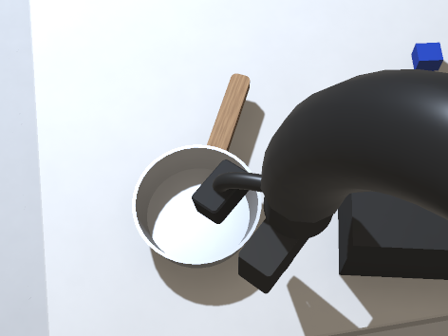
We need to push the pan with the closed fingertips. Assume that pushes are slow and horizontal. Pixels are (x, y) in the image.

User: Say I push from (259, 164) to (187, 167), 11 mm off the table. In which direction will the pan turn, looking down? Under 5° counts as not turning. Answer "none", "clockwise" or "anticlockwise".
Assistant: anticlockwise
